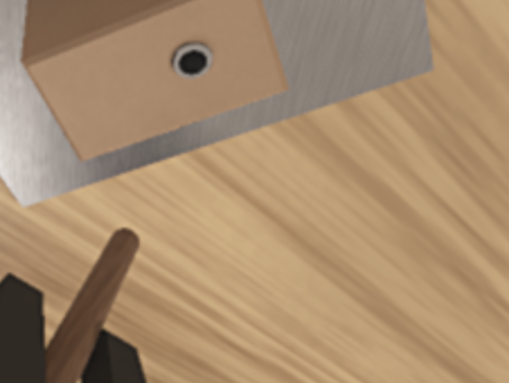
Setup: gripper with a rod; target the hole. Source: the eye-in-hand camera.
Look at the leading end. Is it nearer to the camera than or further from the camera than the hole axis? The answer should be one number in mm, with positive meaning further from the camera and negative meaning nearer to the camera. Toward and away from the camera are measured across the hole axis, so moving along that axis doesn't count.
20.0

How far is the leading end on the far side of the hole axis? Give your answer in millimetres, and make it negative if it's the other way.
20.0

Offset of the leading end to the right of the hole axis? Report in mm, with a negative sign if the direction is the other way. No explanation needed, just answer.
-19.6

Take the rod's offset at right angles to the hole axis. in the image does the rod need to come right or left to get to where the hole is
right

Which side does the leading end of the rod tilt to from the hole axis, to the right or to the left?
Right

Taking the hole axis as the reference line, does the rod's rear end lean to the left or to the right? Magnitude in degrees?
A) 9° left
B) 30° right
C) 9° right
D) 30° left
A

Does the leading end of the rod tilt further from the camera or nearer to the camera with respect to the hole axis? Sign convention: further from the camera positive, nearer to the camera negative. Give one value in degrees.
29

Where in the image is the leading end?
[125, 242]

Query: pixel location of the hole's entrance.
[192, 62]

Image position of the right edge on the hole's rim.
[207, 60]

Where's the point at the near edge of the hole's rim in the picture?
[191, 50]

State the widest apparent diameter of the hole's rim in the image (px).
30 px

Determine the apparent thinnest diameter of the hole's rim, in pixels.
24 px

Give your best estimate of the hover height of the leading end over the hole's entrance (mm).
34.5 mm

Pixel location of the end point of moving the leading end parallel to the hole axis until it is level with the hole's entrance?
[118, 141]

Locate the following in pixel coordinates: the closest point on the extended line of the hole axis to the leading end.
[212, 161]
